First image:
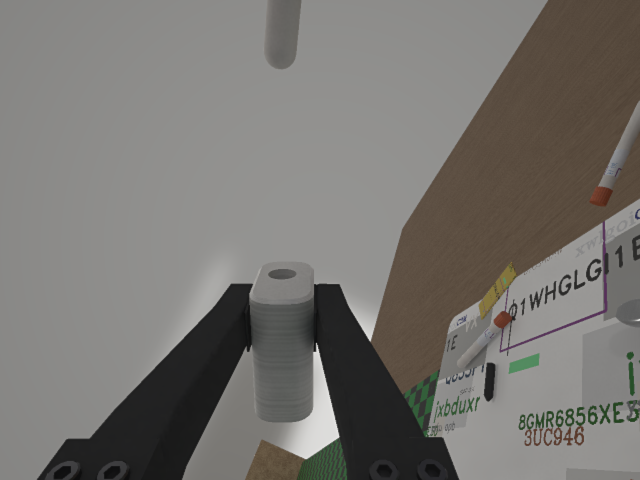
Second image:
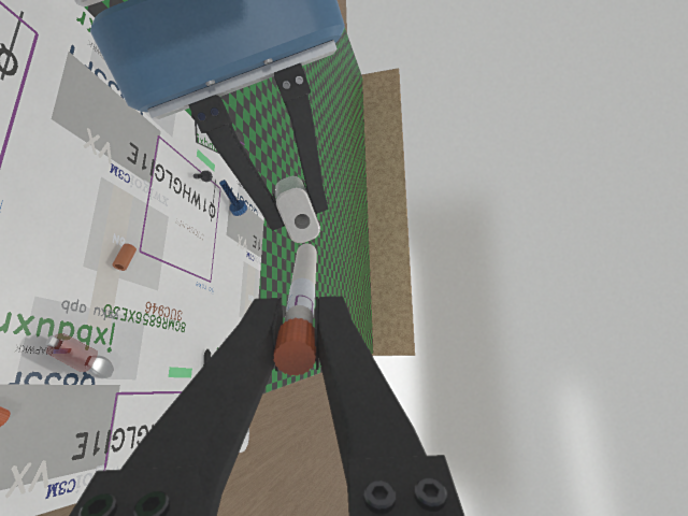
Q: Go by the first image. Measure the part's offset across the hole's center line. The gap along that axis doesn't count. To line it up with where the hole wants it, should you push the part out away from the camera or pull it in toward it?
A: Push out
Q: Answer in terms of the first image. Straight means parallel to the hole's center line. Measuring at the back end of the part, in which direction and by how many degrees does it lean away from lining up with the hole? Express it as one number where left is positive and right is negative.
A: -6°
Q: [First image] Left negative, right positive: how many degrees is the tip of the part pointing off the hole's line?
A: -6°
